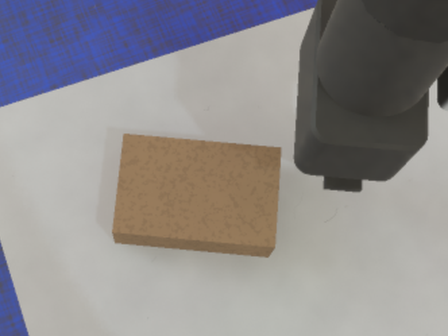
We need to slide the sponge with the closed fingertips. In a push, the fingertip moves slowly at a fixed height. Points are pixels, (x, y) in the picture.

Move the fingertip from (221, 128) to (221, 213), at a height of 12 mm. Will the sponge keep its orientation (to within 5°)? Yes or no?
No
